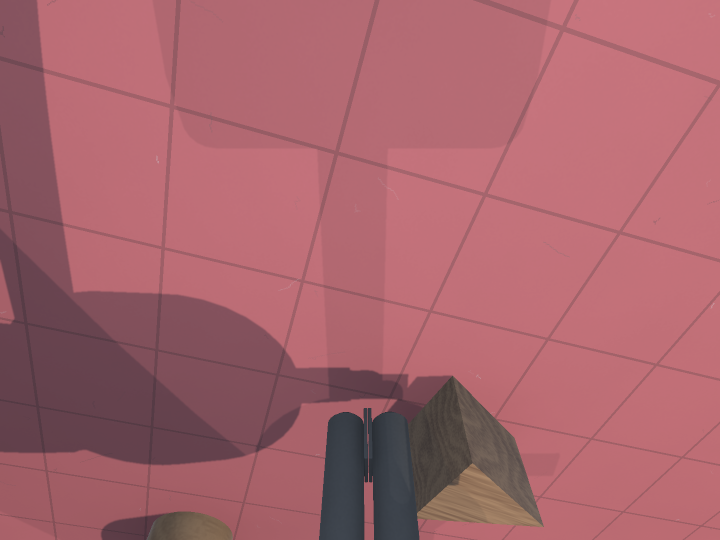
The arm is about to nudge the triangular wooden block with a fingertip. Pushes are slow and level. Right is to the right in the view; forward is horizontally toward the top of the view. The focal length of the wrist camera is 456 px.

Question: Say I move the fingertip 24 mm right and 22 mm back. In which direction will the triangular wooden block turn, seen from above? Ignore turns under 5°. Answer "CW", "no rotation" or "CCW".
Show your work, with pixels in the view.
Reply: The push goes from (367, 420) to (436, 463).
In the view, it goes mostly right.
The center of mass is at (465, 456).
The push's line passes below the center of mass.
Pushing right, below the center of mass, turns it counterclockwise.
Answer: CCW
